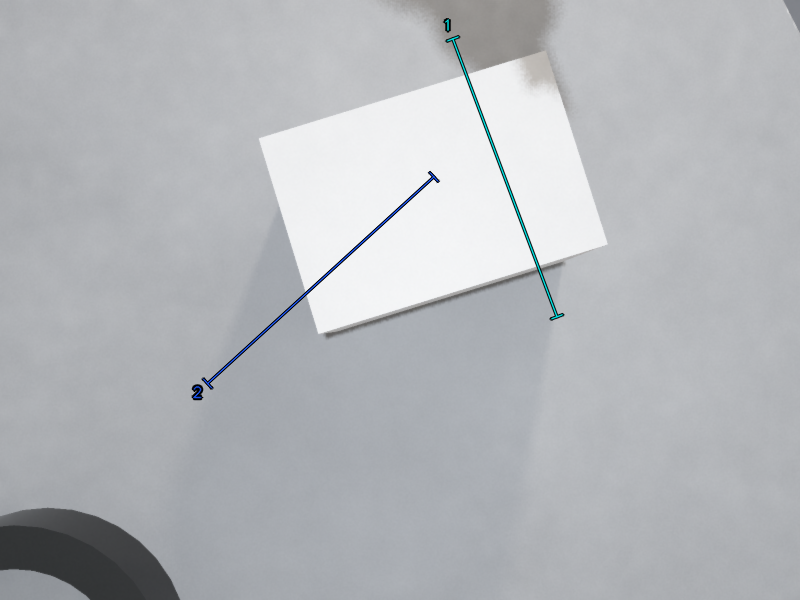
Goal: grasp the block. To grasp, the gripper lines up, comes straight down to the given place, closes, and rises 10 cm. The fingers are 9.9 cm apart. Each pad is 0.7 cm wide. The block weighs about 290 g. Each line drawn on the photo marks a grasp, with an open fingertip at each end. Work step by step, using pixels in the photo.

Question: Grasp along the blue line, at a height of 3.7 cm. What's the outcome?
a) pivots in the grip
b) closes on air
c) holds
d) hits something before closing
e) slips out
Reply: Open fingertips: (207, 383) and (433, 176)
Way in: a finger hits the block at (437, 148).
Answer: d
